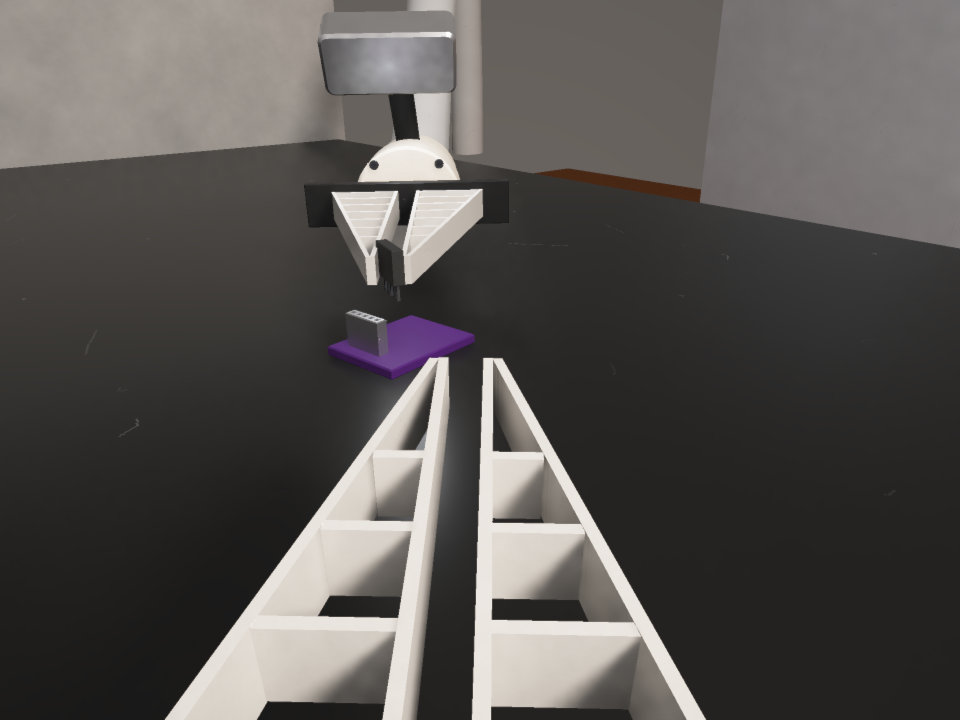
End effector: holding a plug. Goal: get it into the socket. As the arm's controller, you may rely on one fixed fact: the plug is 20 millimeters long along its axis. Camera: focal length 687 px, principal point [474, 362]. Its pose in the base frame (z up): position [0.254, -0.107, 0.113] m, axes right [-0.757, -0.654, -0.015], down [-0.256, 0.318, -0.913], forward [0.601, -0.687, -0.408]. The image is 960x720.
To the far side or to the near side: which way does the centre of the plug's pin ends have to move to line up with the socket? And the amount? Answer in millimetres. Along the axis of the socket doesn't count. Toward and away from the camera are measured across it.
11.6 mm to the far side
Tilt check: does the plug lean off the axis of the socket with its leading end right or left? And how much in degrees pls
0°
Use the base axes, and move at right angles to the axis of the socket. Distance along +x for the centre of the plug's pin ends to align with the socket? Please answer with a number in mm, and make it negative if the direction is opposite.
15.9
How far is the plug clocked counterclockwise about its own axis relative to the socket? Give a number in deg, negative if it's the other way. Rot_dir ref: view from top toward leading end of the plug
-24
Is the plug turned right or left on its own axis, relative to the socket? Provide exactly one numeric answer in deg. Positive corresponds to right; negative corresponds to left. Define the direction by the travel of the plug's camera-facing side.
-24
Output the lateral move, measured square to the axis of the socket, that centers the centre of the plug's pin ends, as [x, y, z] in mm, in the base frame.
[15.9, 0.8, 0.0]
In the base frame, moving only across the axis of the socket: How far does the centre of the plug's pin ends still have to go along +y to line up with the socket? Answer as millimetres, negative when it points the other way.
0.8
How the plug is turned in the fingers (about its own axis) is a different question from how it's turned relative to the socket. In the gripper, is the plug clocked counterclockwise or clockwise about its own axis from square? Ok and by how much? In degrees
24° counterclockwise
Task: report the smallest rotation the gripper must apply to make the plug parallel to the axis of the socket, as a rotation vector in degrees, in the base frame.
[0, 0, 0]
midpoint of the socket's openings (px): [365, 315]
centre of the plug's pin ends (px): [392, 295]
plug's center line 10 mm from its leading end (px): [390, 269]
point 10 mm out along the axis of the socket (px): [363, 292]
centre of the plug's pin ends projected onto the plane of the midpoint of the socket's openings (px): [394, 324]
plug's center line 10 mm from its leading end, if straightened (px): [390, 269]
